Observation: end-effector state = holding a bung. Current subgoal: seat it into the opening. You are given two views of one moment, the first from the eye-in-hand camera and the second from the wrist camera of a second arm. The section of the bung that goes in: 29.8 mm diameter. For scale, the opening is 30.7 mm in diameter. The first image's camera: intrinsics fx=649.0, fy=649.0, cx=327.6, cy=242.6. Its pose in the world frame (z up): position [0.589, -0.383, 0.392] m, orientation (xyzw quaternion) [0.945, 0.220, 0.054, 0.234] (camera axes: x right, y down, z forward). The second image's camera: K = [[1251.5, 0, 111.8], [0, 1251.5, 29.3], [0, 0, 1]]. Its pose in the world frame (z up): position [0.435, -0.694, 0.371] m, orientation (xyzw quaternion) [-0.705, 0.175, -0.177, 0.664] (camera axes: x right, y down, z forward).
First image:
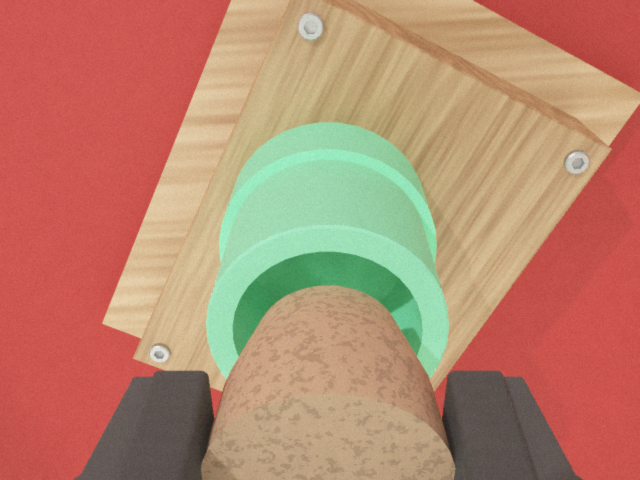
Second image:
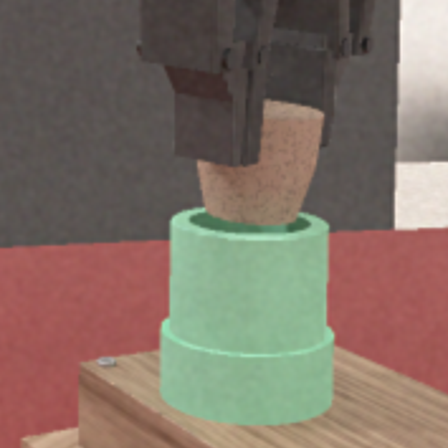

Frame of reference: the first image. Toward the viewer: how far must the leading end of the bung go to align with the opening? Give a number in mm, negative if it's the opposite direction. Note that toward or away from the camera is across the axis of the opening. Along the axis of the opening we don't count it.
0.2
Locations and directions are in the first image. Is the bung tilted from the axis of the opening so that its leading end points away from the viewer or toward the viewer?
Toward
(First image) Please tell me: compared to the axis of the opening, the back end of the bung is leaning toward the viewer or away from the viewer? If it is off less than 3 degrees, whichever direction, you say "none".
Away
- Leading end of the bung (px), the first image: [328, 343]
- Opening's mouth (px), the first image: [327, 334]
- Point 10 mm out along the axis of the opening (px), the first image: [327, 374]
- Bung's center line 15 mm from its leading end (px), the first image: [328, 414]
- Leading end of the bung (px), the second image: [250, 213]
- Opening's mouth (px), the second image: [249, 221]
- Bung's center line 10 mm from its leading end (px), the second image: [254, 174]
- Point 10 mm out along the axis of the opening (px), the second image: [250, 181]
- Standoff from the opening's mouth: 2.0 mm
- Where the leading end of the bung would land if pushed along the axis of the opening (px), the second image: [250, 221]
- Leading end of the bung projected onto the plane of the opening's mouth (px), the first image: [328, 336]
